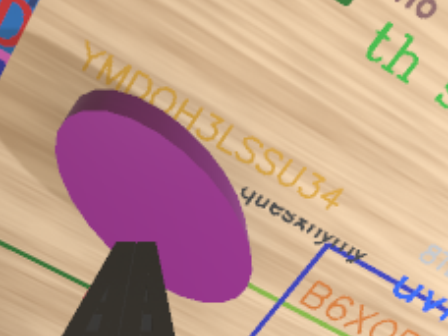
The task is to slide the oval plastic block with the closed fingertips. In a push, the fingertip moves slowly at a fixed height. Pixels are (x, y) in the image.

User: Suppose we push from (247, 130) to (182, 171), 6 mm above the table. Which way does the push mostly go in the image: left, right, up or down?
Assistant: left

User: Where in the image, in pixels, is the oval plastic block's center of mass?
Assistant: (159, 197)

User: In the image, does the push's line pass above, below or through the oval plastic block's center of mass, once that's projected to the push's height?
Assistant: Through it

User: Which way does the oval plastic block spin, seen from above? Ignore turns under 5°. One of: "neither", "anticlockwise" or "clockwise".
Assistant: neither
